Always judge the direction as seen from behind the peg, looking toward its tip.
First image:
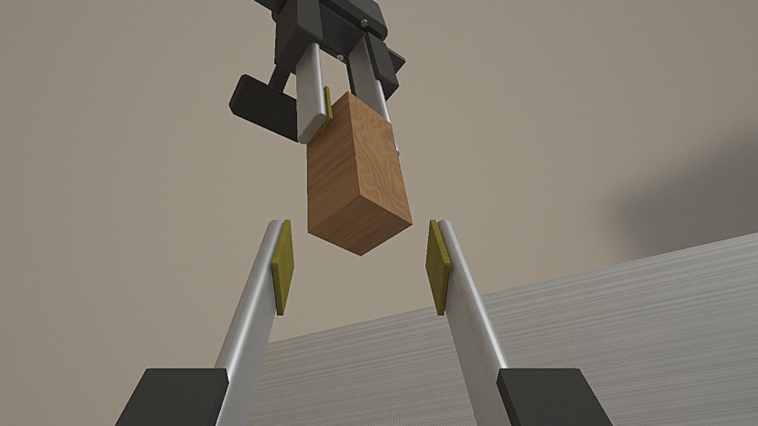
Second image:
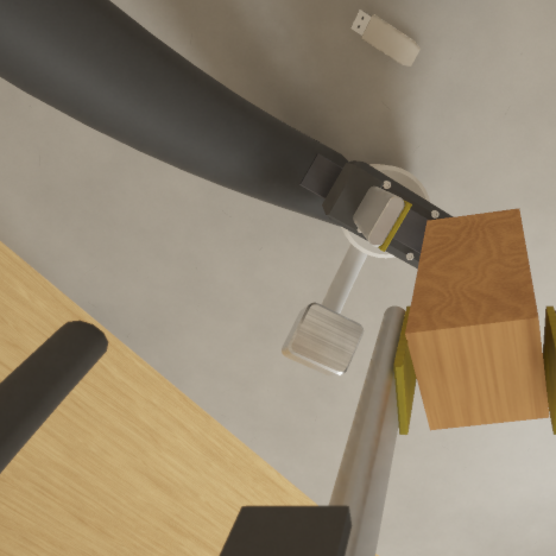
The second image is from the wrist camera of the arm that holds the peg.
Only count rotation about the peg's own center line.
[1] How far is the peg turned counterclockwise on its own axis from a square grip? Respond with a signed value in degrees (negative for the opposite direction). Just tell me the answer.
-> +8
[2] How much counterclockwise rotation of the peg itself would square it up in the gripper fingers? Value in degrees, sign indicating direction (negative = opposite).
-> -8
